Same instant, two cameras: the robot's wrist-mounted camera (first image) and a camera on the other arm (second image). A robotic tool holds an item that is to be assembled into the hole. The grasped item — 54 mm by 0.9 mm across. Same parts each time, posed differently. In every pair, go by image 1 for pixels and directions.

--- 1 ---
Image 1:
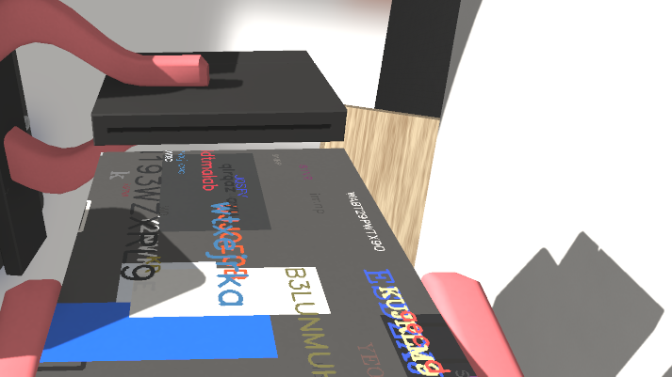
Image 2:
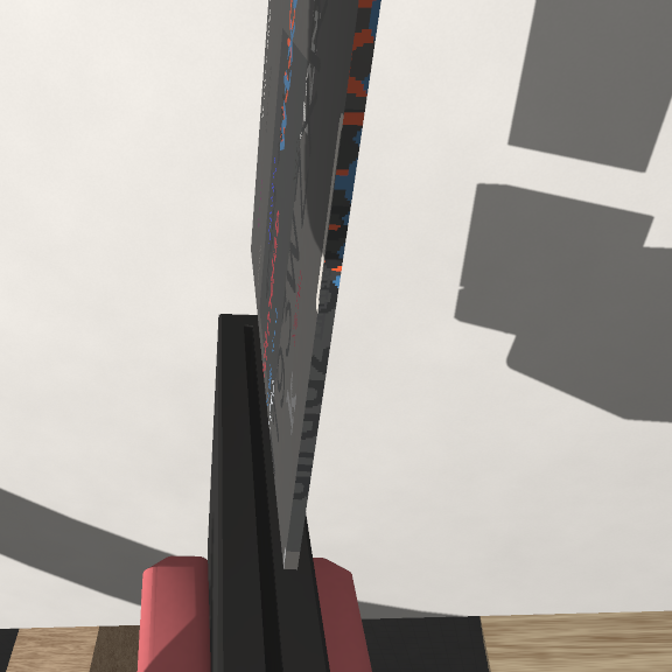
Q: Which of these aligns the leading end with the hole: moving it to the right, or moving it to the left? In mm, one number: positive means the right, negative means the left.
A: 0.0
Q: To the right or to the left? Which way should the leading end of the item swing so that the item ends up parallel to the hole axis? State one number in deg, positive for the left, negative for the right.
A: 0
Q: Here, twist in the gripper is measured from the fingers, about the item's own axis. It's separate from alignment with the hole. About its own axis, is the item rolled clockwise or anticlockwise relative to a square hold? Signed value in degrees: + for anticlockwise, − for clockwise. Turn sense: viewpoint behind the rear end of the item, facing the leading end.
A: 0
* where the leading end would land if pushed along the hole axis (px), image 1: (219, 128)
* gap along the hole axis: 11.7 mm

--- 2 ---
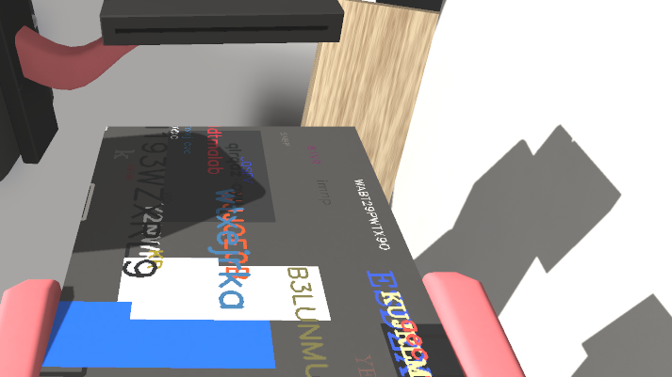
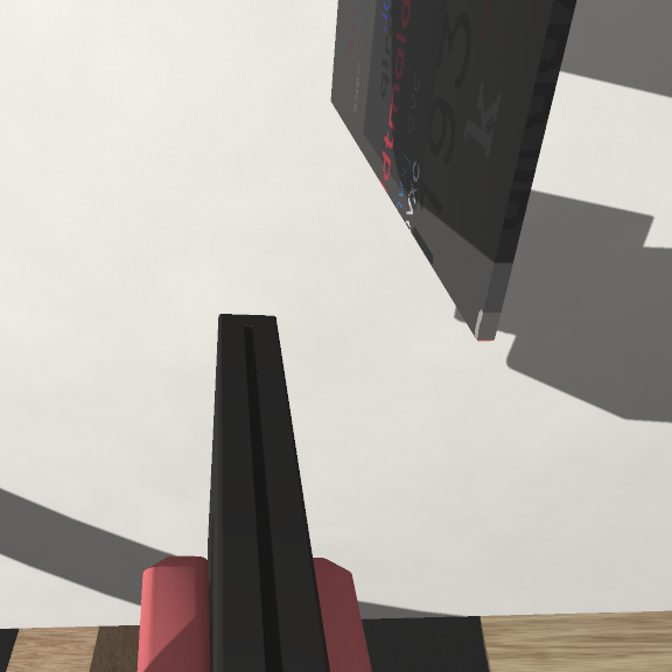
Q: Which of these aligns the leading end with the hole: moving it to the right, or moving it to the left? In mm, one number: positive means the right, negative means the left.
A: 1.1
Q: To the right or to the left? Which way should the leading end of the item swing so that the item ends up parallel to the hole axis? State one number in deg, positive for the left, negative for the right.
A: 1
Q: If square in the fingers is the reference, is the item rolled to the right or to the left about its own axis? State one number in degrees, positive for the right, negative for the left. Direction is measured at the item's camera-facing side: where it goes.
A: 0
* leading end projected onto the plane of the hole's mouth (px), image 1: (221, 58)
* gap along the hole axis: 30.5 mm

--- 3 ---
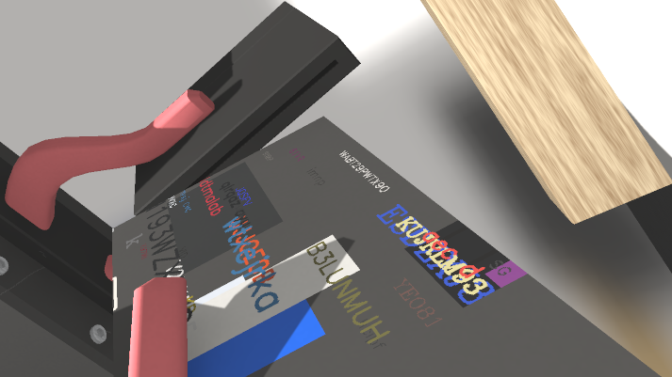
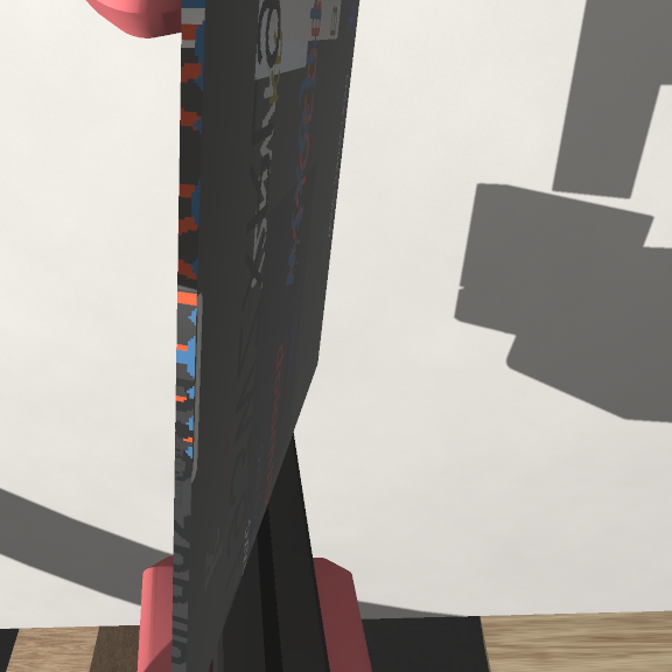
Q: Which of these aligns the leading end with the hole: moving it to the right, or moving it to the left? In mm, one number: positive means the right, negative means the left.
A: 7.7
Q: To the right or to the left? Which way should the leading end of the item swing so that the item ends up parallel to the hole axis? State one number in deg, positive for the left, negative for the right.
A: -5
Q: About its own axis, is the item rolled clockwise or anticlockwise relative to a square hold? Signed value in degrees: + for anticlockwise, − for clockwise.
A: 26
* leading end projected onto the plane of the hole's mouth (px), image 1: (217, 168)
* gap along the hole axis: 2.6 mm
